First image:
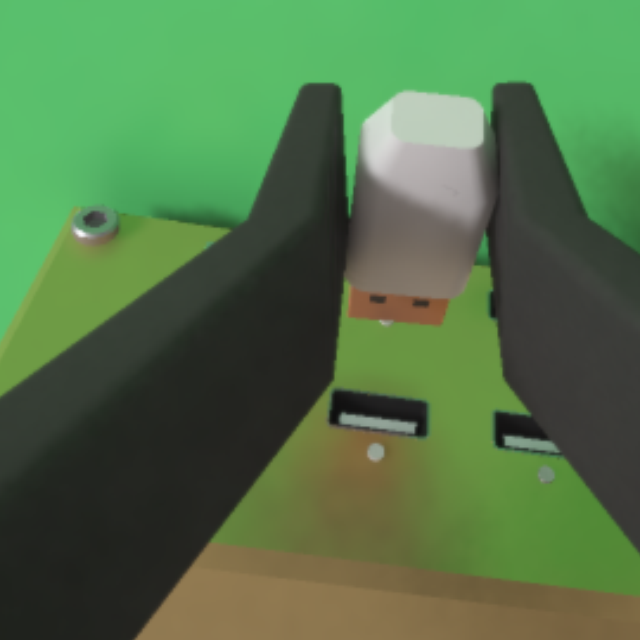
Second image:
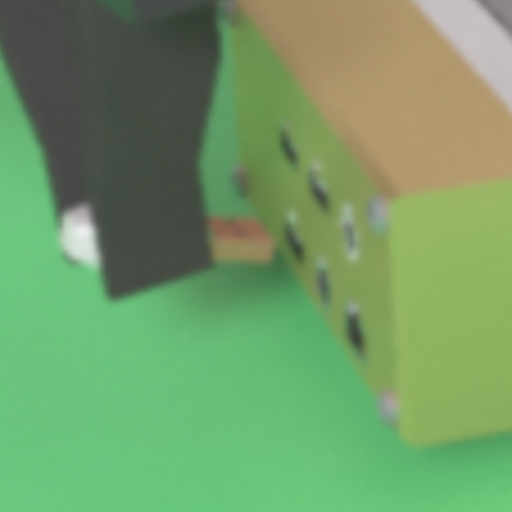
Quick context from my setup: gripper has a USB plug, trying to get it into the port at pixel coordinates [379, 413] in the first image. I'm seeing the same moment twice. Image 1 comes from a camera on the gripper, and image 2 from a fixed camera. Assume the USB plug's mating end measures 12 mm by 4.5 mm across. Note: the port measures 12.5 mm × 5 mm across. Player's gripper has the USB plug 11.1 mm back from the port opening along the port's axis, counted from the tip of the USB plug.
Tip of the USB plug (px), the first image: (395, 306)
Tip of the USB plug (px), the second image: (264, 239)
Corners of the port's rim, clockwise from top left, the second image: (309, 166), (327, 191), (328, 216), (310, 190)
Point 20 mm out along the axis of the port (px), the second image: (214, 207)
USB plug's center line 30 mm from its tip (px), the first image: (426, 167)

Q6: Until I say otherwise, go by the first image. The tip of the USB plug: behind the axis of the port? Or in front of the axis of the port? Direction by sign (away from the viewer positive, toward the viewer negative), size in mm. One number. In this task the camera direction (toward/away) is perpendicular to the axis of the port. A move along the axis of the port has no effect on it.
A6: 8.0

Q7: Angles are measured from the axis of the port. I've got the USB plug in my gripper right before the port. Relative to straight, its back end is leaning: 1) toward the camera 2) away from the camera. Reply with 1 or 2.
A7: 1
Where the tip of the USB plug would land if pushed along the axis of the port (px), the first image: (383, 358)
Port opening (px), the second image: (318, 191)
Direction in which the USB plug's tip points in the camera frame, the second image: [0.95, 0.06, 0.31]
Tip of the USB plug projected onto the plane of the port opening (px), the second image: (321, 230)
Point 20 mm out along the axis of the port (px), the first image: (403, 312)
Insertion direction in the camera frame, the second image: [0.96, -0.13, 0.23]

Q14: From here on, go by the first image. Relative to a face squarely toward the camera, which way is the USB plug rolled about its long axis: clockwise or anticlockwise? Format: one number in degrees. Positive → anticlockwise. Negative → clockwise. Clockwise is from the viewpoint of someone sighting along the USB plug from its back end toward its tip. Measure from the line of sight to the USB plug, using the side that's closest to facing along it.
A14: 8.8

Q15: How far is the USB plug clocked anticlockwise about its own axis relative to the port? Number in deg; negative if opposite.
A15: 2.1

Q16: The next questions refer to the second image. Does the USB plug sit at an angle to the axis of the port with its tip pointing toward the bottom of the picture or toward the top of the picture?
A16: Down
